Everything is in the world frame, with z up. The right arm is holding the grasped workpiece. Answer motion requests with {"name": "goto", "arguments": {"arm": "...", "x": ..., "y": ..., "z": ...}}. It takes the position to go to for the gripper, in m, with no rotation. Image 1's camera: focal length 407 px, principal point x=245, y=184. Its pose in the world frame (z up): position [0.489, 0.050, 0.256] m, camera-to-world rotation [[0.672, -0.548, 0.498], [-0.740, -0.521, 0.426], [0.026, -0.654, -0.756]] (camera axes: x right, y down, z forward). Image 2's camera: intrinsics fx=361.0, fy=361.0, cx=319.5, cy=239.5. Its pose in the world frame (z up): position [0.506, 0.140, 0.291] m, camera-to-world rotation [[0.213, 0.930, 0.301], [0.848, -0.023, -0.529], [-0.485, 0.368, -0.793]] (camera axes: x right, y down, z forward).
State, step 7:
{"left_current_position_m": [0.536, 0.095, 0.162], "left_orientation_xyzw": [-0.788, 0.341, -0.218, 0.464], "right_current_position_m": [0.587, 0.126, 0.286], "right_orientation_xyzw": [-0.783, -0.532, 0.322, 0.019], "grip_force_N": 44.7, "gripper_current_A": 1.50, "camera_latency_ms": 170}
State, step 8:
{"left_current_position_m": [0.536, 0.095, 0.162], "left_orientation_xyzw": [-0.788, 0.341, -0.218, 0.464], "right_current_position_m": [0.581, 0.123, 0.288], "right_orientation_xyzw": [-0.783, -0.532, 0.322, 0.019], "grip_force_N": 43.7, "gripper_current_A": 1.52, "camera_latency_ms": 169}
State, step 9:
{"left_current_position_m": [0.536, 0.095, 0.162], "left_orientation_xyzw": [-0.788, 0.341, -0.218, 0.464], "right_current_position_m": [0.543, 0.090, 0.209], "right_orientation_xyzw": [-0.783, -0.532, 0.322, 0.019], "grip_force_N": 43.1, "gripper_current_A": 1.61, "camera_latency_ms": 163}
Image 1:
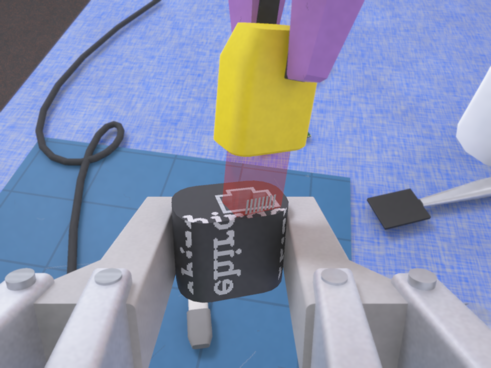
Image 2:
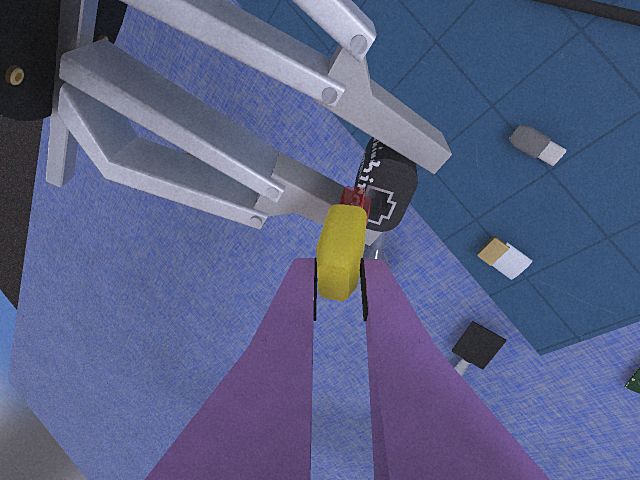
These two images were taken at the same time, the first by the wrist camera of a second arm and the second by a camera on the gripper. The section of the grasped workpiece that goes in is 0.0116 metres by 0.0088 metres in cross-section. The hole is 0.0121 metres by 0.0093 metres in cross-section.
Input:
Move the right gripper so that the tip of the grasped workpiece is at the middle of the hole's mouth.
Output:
{"name": "goto", "arguments": {"arm": "right", "x": 0.547, "y": 0.094, "z": 0.204}}
